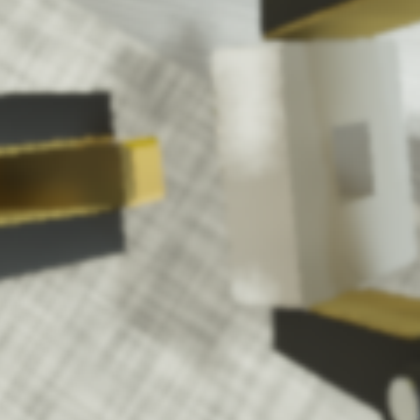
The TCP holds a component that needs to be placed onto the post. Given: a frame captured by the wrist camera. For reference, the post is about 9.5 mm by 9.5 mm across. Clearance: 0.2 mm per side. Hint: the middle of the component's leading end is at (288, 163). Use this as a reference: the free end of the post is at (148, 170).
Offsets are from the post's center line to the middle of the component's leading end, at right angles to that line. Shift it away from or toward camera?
Toward
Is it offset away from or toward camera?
Away
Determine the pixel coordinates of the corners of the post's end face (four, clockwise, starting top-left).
(132, 148), (159, 143), (164, 191), (137, 198)
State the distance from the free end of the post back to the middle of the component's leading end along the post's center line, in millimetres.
21.0 mm
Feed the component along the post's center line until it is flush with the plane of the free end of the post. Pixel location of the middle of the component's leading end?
(158, 170)
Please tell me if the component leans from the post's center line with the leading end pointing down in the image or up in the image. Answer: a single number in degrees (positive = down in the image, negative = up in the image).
-1
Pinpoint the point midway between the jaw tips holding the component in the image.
(315, 165)
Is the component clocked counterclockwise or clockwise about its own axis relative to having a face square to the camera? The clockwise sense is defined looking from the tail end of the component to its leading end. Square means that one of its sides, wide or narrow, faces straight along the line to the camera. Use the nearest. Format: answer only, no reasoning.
Counterclockwise
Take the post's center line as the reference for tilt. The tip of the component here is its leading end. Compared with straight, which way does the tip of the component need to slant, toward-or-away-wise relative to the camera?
Toward the camera
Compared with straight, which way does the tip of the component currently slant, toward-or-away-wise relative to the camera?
Away from the camera
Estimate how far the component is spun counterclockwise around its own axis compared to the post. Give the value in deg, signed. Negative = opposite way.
0
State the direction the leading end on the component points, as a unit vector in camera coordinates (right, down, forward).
[-0.74, 0.05, 0.67]
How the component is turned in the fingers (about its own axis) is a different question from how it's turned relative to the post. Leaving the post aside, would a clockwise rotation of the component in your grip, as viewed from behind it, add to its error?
No
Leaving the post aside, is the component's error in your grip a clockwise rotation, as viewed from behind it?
No
